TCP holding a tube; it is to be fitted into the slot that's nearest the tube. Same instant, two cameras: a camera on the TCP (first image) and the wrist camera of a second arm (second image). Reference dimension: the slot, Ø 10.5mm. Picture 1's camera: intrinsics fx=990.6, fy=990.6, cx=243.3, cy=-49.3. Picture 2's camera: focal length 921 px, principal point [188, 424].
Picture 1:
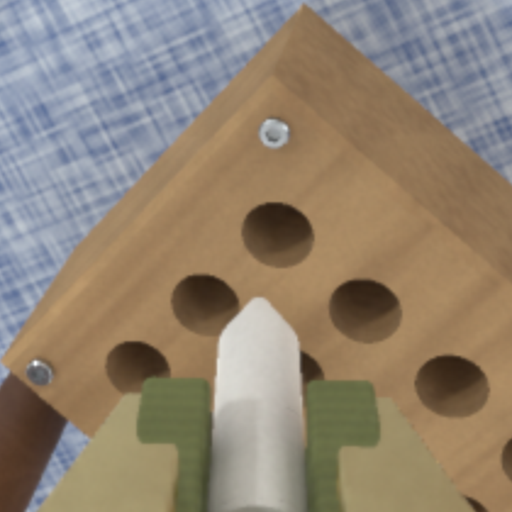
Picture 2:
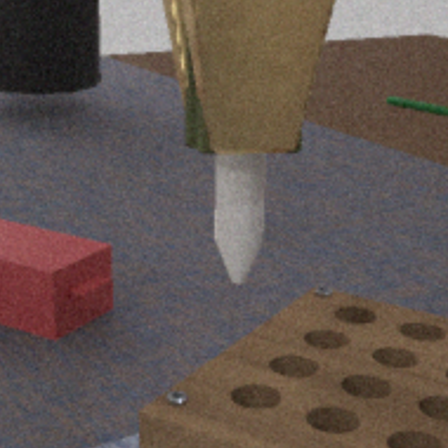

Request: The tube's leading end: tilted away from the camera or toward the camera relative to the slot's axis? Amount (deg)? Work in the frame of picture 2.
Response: Toward, 10 degrees
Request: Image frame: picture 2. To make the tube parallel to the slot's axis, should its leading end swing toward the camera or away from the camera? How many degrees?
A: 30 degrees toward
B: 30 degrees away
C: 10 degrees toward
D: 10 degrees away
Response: D
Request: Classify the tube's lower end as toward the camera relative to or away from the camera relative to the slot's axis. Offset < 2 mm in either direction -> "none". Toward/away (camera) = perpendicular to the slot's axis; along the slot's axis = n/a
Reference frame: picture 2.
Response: none
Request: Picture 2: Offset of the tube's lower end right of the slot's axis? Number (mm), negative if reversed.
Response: -4.8
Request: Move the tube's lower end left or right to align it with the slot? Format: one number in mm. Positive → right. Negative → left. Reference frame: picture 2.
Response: 4.8
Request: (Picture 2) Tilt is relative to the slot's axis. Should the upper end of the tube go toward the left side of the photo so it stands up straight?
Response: No
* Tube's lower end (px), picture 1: [259, 305]
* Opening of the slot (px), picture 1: [277, 235]
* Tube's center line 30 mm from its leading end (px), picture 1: [257, 504]
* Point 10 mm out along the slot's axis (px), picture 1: [265, 274]
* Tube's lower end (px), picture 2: [238, 282]
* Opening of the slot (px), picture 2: [256, 396]
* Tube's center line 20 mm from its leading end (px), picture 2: [240, 172]
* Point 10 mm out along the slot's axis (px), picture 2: [259, 351]
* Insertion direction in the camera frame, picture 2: [-0.02, 0.87, 0.50]
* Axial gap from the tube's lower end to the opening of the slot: 23.8 mm
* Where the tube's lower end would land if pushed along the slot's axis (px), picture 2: [232, 393]
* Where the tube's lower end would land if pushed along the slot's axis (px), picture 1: [288, 207]
